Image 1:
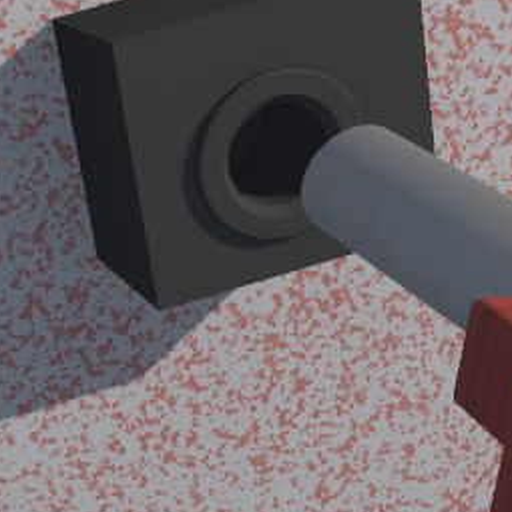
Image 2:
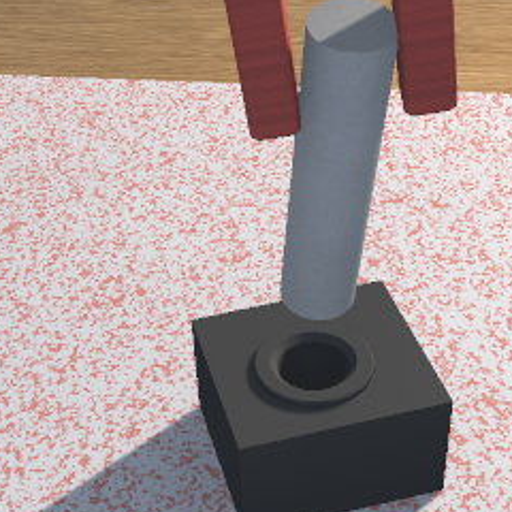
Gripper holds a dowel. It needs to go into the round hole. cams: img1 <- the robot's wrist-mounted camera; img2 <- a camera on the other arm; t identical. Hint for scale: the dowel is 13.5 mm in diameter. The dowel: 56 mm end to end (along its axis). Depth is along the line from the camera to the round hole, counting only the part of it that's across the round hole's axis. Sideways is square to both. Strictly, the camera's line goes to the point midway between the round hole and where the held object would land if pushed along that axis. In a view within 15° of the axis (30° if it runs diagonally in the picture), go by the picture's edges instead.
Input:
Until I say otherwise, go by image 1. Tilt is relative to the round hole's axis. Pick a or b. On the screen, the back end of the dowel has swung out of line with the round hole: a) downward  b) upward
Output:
a
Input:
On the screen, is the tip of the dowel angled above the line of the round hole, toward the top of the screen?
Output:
Yes
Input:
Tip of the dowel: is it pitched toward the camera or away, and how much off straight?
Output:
Toward, 7.6°
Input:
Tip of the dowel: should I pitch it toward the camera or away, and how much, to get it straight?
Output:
Away, 7.6°
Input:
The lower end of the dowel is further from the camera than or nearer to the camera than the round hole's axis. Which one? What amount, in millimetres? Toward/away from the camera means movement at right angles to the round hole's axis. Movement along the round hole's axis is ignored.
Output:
0.4 mm further
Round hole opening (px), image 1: [283, 156]
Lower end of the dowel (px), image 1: [354, 179]
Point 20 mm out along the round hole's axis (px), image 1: [365, 194]
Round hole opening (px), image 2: [313, 360]
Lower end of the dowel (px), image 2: [317, 292]
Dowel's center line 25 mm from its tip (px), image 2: [331, 187]
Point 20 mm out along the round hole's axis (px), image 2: [313, 277]
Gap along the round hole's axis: 15.9 mm
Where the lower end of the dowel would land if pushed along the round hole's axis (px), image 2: [317, 357]
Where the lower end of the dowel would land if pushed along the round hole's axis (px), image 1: [289, 150]
